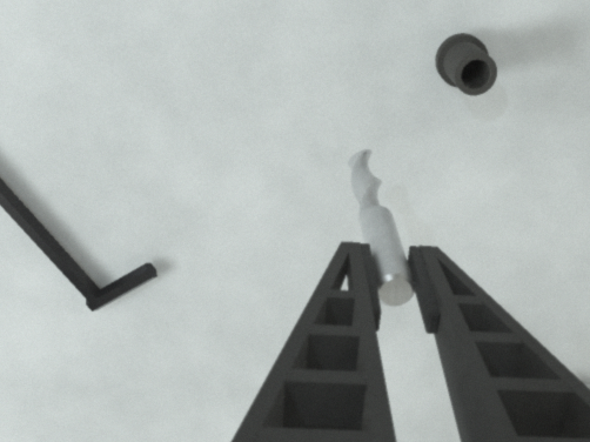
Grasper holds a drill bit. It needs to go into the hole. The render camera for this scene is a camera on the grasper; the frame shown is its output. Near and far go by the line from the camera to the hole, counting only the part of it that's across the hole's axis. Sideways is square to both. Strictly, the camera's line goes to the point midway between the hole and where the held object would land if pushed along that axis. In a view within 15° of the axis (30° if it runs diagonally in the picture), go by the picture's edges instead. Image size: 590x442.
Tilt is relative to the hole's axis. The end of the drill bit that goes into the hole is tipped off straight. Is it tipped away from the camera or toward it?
toward
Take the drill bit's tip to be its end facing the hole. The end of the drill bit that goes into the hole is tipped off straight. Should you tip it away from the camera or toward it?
away
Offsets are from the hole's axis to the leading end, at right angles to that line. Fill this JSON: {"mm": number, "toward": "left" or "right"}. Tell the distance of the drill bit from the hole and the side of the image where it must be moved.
{"mm": 42, "toward": "right"}
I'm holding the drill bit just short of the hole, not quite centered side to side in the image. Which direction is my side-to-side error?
Leftward.
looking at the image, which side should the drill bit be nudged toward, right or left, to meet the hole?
right
